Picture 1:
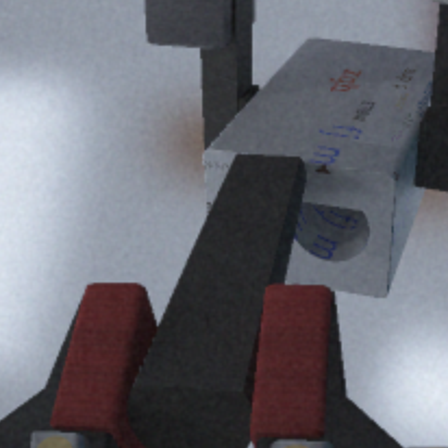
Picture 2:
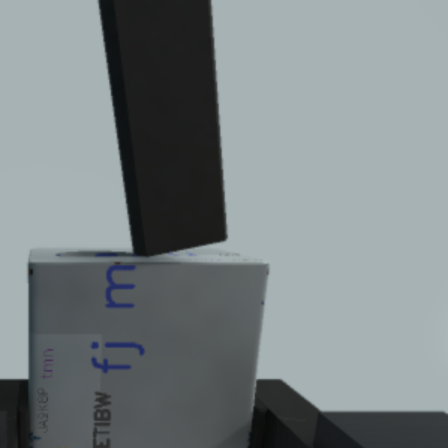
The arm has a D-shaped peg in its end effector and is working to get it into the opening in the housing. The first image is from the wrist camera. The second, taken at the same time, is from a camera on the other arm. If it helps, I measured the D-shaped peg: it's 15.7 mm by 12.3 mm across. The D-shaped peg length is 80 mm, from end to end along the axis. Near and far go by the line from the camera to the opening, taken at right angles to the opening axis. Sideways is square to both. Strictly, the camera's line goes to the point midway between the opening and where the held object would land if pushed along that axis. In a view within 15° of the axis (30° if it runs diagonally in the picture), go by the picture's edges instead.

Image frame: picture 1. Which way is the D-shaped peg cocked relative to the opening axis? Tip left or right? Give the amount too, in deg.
Left, 7°
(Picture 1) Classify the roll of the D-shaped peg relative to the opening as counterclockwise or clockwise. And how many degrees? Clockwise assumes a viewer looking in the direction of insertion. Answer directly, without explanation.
0°
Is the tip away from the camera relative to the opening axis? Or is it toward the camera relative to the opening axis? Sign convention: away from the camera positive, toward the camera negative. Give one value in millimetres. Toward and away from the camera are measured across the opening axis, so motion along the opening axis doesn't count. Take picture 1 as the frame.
-5.1
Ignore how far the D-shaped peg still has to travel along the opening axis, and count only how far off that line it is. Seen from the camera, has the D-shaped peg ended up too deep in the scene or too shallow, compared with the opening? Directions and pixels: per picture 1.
Too shallow
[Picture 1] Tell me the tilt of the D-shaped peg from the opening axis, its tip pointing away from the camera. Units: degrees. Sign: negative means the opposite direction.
+12
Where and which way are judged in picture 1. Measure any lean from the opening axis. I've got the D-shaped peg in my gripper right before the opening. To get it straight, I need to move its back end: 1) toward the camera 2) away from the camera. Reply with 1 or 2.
2
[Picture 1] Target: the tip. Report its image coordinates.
(268, 175)
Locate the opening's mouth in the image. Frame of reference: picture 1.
(329, 227)
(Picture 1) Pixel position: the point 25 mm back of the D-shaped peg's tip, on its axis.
(251, 226)
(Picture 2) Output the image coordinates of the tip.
(179, 243)
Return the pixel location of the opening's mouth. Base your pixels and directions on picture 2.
(98, 254)
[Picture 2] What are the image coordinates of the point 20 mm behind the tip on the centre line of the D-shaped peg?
(166, 118)
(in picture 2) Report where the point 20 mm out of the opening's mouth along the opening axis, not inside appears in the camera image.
(102, 144)
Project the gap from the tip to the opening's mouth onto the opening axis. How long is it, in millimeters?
2.9 mm
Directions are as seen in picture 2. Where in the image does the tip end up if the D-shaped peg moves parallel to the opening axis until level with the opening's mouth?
(177, 260)
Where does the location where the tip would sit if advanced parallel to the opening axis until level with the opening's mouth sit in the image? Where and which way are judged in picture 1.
(272, 169)
